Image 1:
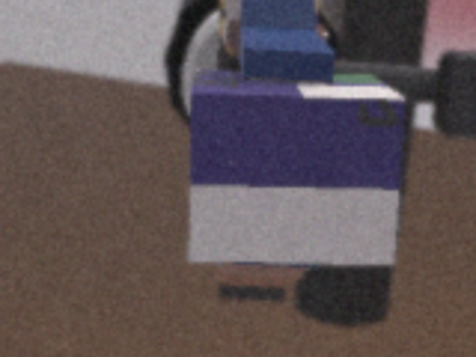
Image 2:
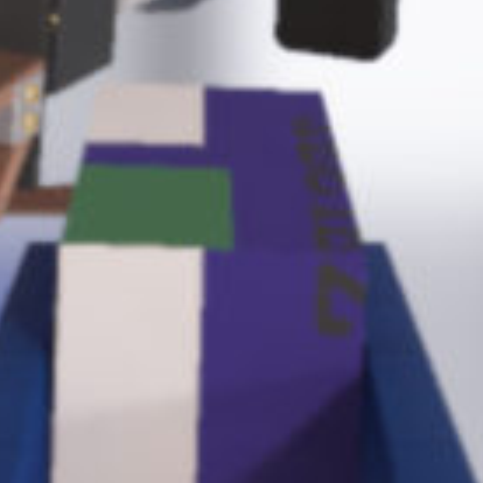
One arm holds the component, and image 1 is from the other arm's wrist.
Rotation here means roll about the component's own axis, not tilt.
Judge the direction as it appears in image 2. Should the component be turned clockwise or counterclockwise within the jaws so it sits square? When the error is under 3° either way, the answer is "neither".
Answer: neither
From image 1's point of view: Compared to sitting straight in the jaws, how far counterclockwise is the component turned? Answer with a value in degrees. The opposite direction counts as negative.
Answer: 1.8
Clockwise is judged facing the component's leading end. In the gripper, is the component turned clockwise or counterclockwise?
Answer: counterclockwise
